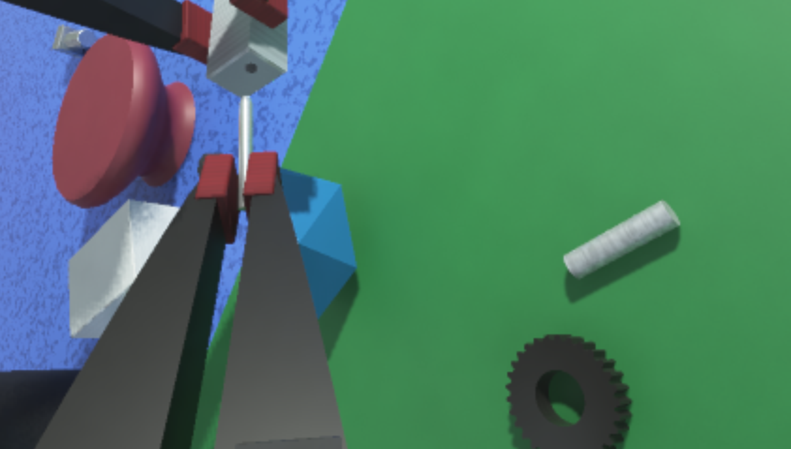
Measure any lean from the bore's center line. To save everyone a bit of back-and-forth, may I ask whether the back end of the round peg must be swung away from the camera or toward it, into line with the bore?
Toward

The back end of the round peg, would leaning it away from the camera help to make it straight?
No

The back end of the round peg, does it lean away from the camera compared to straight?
Yes

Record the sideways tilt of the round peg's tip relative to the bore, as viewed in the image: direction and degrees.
Left, 3°

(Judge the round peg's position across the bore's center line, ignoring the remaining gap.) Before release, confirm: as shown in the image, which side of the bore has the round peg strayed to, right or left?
Left
